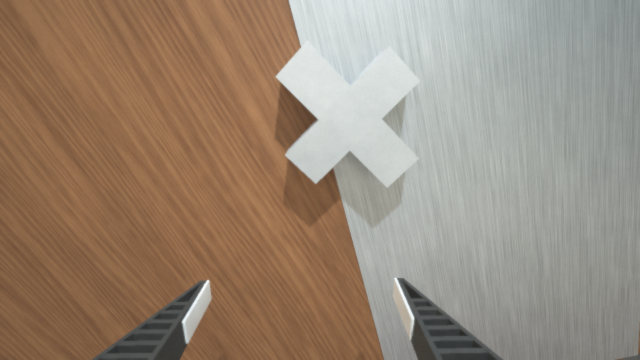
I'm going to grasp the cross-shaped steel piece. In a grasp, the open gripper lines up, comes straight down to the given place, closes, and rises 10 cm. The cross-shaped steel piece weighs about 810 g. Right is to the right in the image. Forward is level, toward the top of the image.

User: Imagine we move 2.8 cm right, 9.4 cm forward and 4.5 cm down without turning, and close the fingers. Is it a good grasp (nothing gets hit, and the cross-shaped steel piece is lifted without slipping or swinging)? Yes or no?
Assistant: Yes
